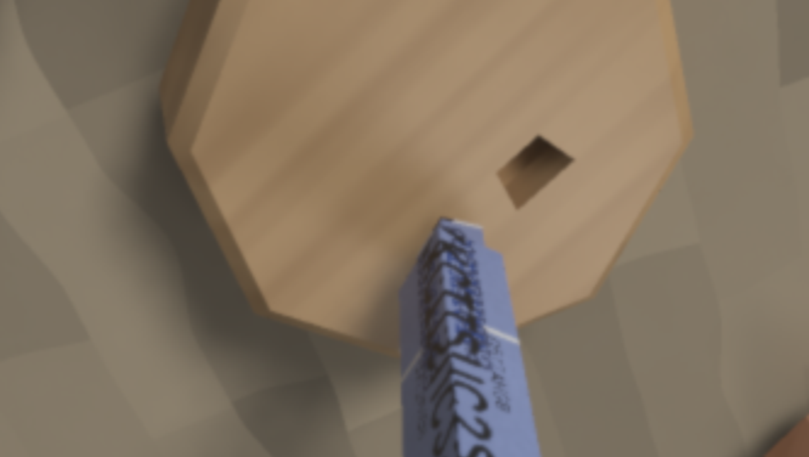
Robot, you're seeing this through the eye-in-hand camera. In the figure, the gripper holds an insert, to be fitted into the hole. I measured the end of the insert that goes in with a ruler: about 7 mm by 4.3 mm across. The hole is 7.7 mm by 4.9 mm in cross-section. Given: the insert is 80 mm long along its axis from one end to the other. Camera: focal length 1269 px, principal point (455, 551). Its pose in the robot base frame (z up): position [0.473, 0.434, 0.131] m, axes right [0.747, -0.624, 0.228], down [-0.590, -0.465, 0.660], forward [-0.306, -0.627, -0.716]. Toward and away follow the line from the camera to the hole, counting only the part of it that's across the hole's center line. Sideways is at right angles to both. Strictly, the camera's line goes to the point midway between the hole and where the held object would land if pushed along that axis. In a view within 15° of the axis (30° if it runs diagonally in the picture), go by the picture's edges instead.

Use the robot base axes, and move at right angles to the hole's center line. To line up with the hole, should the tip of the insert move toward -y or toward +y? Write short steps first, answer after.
Move to the right ≈ 11.0 mm, along [0.97, -0.24, 0.00]
Move further from the camera ≈ -2.0 mm, along [-0.24, -0.97, 0.00]
y: 11.0 × -0.24 + -2.0 × -0.97 = -0.7 mm
=> -y
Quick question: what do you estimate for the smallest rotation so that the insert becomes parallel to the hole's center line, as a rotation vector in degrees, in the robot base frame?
[2, 10, 0]
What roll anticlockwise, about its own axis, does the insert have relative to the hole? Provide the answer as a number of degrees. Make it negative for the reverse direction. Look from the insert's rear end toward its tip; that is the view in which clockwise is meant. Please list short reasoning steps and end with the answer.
Across its tip, its midline runs from (428, 234) to (465, 250)
Matched to the hole, that would run from (433, 229) to (460, 255)
So it's rolled about 22° anticlockwise
=> 22
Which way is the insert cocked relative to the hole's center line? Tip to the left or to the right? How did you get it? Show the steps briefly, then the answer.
Tip at (446, 242)
20 mm back along its center line: (459, 367)
If it were straight, that would be at (495, 348)
The difference has a component of 40.4 px to the left
At about 10.88 px/mm, that's 40.4 / 10.88 = 3.7 mm
Its rear end leans asin(3.7 / 20) = 11° that way, so its tip points to the right
=> Right
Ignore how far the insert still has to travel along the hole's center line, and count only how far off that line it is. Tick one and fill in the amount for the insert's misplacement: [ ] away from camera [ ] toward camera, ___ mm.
Away from camera, 2.0 mm
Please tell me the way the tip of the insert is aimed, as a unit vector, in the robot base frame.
[0.18, -0.04, -0.98]
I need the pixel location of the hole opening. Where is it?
(531, 169)
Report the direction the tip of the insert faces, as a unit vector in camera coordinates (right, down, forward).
[-0.06, -0.74, 0.67]
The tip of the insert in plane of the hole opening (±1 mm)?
Yes
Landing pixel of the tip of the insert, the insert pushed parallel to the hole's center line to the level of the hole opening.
(445, 239)
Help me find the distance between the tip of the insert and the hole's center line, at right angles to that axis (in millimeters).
11.2 mm
